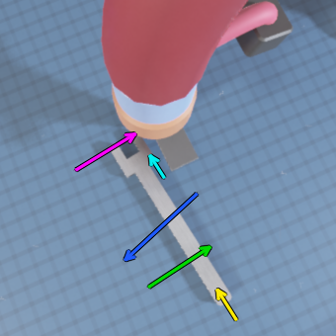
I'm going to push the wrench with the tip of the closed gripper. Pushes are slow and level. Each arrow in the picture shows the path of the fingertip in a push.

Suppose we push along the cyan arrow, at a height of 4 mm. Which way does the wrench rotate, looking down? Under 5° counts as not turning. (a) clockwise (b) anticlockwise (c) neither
c
